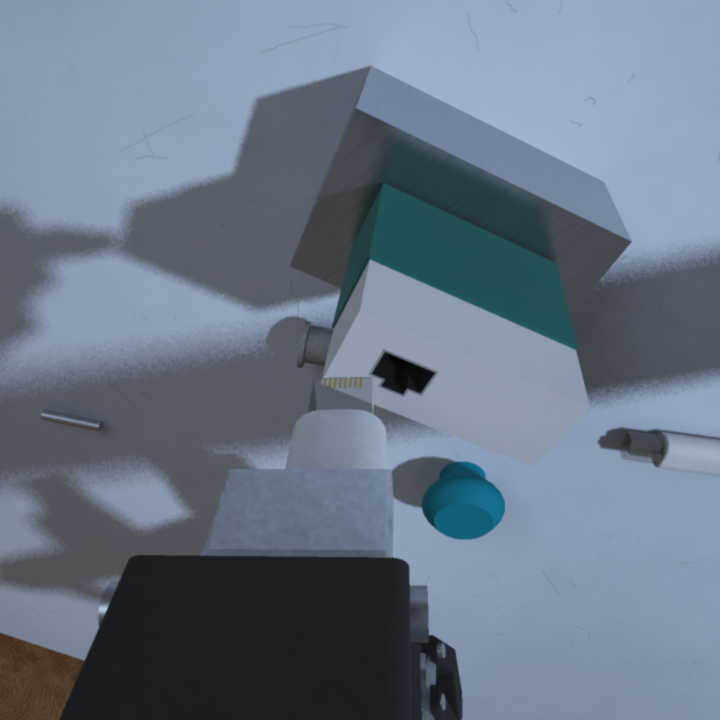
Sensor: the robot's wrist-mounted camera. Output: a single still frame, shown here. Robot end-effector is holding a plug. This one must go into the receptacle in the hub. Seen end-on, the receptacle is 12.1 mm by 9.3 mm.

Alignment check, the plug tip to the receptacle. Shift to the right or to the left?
right
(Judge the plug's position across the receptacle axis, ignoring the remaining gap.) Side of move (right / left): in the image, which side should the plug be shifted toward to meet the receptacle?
Right
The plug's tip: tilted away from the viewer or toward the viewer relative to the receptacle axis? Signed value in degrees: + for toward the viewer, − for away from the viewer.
-10
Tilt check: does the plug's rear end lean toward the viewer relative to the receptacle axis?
yes
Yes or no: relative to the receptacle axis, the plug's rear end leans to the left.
no
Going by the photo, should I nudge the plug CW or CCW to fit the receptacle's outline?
Nudge it 27° CW.
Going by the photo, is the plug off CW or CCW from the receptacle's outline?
It's off 27° CCW.
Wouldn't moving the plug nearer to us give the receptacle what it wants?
No
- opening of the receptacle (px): [403, 373]
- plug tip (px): [344, 390]
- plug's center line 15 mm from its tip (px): [339, 436]
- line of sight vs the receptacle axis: 40°
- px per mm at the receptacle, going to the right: 4.6
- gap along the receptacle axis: 12.4 mm
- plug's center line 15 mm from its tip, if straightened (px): [333, 446]
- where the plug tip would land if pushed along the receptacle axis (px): [351, 352]
